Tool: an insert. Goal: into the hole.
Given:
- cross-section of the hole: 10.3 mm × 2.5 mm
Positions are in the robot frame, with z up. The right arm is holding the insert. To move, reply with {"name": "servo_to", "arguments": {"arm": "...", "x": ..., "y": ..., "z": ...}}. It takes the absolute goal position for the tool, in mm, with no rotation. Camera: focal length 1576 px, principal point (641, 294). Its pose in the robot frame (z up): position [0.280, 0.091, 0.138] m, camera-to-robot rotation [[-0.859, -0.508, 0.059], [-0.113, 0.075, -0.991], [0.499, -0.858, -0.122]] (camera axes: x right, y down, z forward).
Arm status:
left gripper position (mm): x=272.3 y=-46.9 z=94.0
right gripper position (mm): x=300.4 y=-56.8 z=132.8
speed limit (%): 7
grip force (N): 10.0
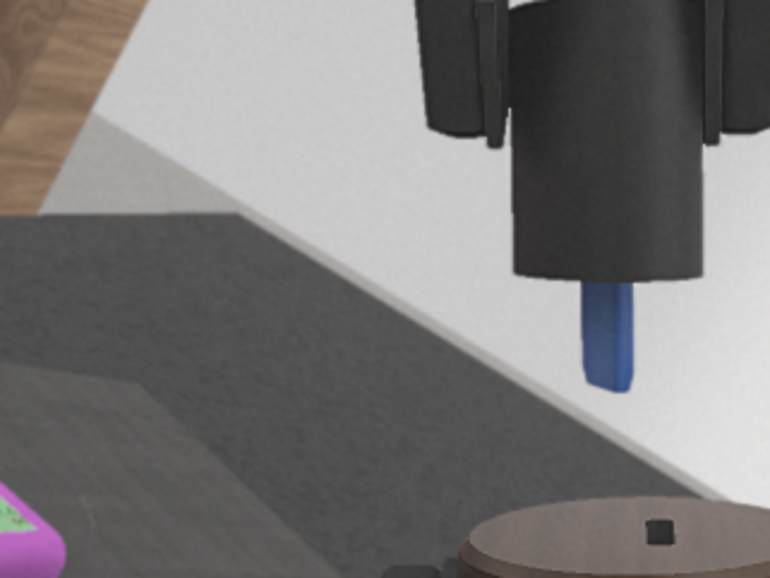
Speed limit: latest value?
7%
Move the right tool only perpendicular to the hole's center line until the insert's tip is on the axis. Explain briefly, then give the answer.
Now at x=300.4 y=-56.8 z=132.8
Move by x=-5.1 y=11.2 z=3.1
x: 300.4 - 5.1 = 295.3
y: -56.8 + 11.2 = -45.6
z: 132.8 + 3.1 = 135.9
=> {"name": "servo_to", "arguments": {"arm": "right", "x": 295.3, "y": -45.6, "z": 135.9}}
